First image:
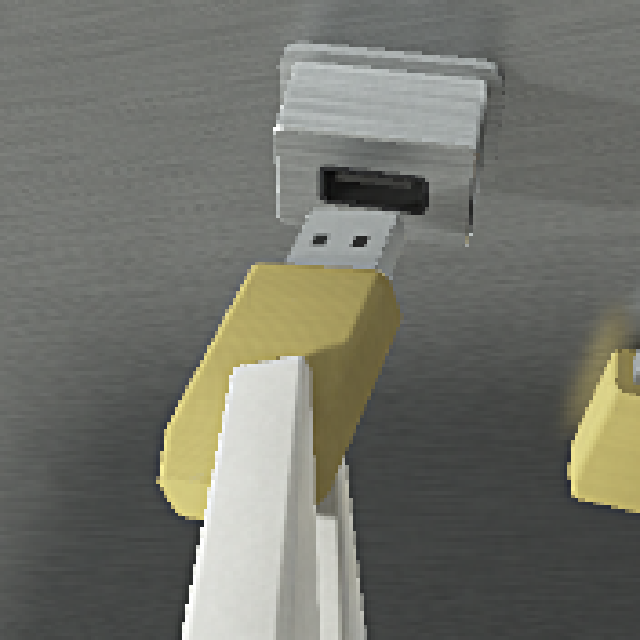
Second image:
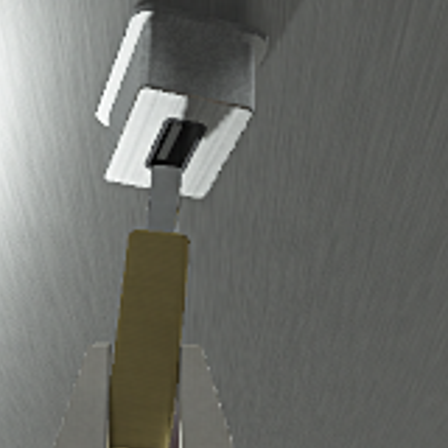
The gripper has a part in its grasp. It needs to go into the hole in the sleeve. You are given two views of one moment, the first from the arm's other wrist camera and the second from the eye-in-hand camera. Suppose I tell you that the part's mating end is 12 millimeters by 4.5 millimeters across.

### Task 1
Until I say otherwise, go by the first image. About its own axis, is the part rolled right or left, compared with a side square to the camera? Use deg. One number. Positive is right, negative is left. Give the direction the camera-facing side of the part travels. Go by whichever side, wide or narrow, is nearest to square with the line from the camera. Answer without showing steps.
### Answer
-32

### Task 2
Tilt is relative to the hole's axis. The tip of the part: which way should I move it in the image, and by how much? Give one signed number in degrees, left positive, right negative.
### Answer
9°

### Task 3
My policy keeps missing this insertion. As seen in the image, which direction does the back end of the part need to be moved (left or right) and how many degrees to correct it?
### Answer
Right, 9 degrees

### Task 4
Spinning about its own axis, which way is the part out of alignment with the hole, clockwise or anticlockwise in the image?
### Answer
It's out anticlockwise.
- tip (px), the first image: [359, 222]
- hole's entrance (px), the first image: [372, 189]
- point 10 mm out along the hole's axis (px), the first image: [359, 246]
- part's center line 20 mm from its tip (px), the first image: [303, 339]
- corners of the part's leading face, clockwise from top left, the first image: [311, 207], [400, 211], [408, 237], [321, 233]
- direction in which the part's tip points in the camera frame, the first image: [0.37, -0.71, 0.60]
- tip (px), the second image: [167, 182]
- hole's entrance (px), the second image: [174, 147]
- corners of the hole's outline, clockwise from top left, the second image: [169, 120], [202, 127], [178, 172], [147, 166]
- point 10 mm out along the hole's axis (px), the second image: [171, 199]
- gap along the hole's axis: 7 mm
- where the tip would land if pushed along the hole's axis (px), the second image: [169, 148]
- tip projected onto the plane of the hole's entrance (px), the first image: [368, 185]
